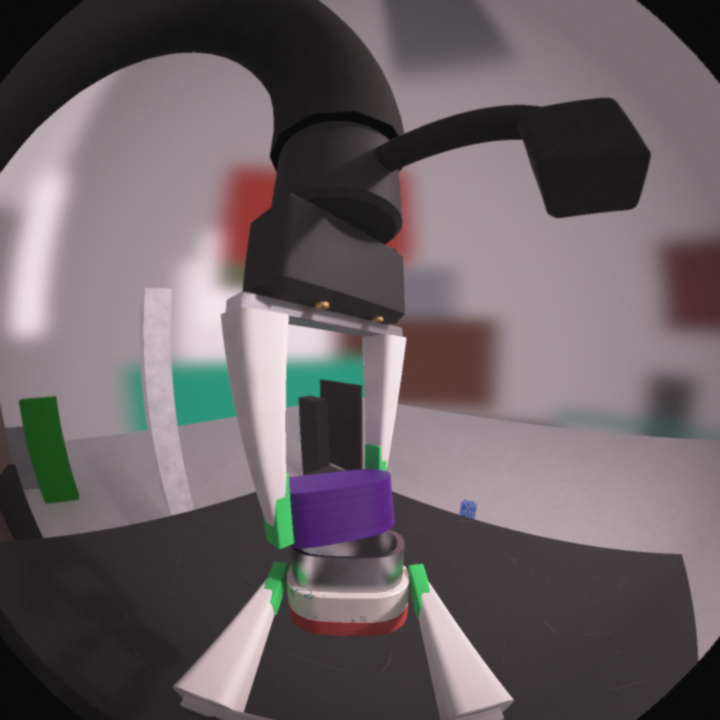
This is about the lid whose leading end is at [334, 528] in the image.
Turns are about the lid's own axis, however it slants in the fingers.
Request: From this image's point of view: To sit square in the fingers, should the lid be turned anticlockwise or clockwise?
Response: Anticlockwise
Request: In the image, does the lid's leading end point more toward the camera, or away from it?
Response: Away
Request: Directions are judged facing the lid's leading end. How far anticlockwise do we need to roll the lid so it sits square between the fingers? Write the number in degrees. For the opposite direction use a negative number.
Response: -30
